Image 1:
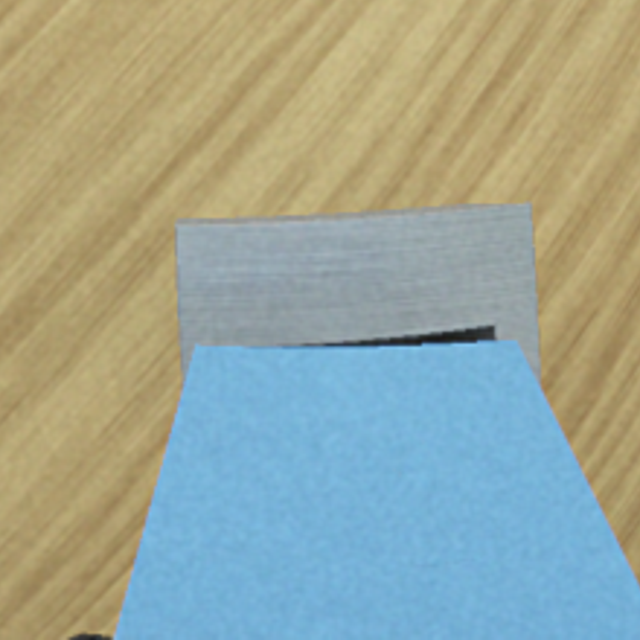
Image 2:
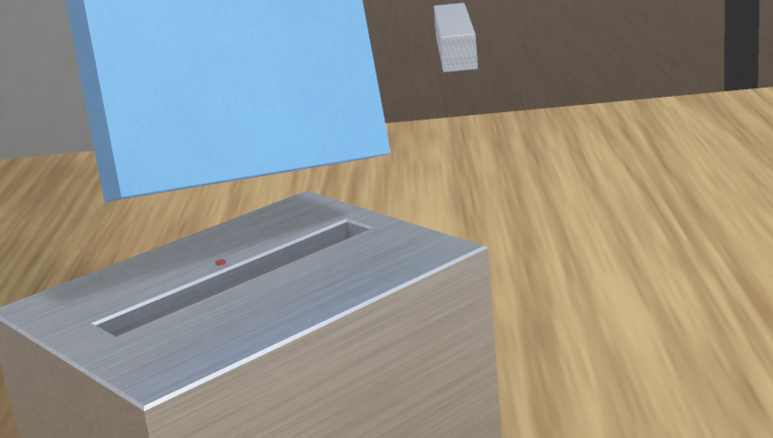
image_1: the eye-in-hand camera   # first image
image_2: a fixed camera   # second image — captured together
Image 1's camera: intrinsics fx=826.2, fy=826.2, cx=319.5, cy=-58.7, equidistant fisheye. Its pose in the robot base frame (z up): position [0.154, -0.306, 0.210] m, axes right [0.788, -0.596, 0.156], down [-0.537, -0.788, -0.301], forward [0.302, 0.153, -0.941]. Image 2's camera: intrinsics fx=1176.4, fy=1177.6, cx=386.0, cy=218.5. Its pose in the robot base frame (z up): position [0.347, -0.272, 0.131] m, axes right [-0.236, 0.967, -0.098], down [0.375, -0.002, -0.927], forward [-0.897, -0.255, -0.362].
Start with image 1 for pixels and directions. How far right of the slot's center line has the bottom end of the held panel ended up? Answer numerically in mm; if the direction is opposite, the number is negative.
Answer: -4
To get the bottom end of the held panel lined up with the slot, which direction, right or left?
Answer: Right
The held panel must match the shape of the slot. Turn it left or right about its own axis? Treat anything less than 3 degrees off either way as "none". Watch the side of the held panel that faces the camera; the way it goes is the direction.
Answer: none
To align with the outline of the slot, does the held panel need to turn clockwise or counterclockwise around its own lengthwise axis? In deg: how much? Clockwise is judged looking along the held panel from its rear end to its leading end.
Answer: Counterclockwise, 1.4 degrees
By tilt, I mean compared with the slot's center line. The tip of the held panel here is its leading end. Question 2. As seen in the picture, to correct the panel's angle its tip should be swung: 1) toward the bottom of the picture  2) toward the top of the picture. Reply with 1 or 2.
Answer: 1
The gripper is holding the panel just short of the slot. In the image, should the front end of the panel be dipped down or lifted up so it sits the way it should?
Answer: down
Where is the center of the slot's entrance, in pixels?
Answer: [360, 359]
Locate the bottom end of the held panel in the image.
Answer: [356, 363]
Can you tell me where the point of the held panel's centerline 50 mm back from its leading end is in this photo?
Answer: [376, 548]
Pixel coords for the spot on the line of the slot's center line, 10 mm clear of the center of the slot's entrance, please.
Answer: [371, 368]
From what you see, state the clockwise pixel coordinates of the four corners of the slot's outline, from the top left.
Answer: [214, 350], [495, 325], [497, 360], [216, 386]
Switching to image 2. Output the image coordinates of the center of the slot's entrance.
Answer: [242, 272]
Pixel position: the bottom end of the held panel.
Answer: [257, 176]
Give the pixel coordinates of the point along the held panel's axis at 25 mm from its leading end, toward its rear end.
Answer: [231, 39]
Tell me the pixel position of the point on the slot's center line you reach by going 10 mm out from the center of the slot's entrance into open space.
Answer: [234, 222]
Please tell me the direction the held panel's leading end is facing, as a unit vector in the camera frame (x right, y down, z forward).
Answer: [0.18, 0.98, 0.03]
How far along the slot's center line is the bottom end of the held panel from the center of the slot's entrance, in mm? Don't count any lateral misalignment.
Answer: 18 mm
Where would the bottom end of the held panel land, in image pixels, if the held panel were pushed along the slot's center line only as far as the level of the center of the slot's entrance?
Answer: [270, 268]
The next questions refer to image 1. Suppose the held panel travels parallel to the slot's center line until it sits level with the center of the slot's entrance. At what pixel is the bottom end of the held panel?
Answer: [338, 345]
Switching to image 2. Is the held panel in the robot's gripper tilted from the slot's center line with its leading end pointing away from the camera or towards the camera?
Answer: Towards
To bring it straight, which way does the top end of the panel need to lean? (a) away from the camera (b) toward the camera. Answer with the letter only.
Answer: b
